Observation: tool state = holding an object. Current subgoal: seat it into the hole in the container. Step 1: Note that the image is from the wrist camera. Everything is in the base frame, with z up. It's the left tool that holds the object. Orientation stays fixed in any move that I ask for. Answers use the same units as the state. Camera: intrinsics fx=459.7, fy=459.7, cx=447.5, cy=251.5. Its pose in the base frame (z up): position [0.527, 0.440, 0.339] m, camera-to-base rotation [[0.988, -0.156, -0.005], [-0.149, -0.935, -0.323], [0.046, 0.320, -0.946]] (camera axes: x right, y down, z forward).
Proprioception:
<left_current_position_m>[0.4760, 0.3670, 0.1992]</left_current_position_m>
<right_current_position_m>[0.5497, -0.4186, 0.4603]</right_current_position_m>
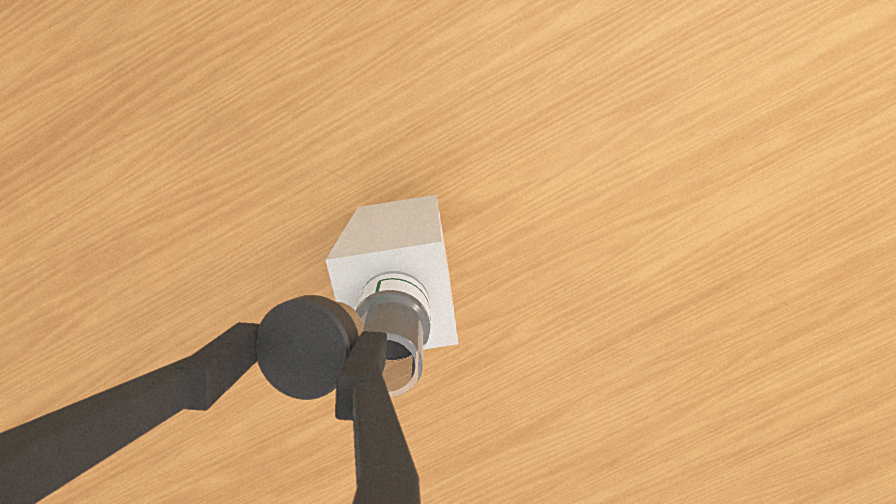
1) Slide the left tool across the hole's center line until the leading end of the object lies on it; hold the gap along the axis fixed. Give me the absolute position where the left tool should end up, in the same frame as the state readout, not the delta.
[0.4898, 0.3447, 0.1992]

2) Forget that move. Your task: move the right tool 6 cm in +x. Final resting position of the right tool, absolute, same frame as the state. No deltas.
[0.6097, -0.4186, 0.4603]
